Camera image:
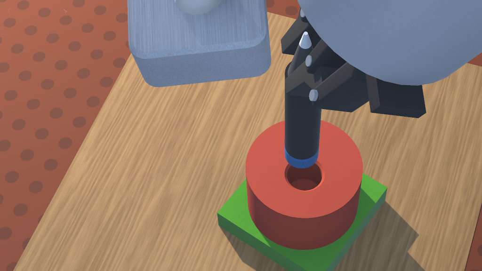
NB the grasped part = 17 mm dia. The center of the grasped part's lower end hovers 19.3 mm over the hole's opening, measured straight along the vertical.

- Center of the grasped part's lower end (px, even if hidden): (301, 154)
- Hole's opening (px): (304, 173)
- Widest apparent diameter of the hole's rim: 35 px
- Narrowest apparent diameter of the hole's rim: 30 px
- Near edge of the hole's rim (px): (304, 189)
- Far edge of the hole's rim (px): (305, 158)
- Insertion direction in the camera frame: [0.03, 0.54, 0.84]
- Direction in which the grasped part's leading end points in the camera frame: [0.04, 0.50, 0.87]
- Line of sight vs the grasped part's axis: 29 degrees
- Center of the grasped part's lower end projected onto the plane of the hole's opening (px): (300, 174)

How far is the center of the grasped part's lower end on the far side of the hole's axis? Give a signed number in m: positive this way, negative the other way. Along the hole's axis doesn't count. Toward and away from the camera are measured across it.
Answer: -0.0002

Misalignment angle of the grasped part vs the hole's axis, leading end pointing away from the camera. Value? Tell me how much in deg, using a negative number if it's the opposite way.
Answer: 3

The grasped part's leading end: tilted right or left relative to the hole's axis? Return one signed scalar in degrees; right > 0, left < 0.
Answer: 0
